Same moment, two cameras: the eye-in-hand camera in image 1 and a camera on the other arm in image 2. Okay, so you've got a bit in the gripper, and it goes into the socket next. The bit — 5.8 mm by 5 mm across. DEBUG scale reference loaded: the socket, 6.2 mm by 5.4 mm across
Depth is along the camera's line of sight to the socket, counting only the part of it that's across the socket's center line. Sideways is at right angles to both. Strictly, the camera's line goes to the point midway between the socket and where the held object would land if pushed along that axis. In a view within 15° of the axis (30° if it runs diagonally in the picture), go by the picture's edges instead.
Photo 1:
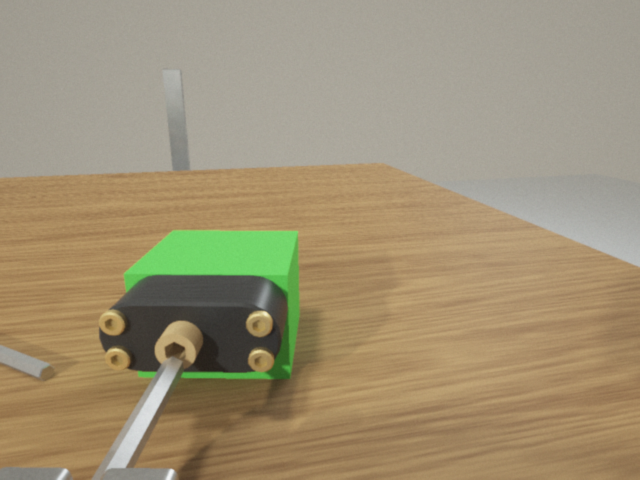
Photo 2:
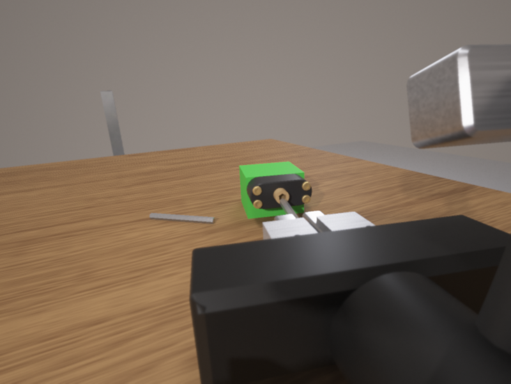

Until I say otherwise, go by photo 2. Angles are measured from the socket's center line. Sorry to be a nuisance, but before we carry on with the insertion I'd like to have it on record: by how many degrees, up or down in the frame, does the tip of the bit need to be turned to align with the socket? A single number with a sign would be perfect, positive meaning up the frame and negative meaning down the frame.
-2°
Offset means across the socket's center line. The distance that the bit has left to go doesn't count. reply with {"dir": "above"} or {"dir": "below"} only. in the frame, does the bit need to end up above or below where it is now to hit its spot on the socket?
{"dir": "above"}
